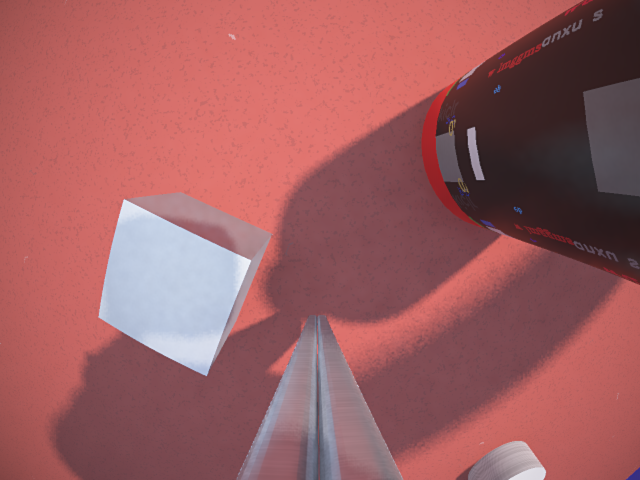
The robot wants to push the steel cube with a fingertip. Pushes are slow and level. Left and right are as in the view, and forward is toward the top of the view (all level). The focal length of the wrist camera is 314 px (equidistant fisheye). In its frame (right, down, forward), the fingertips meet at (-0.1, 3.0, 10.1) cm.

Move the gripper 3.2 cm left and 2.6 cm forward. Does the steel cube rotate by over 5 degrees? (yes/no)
yes
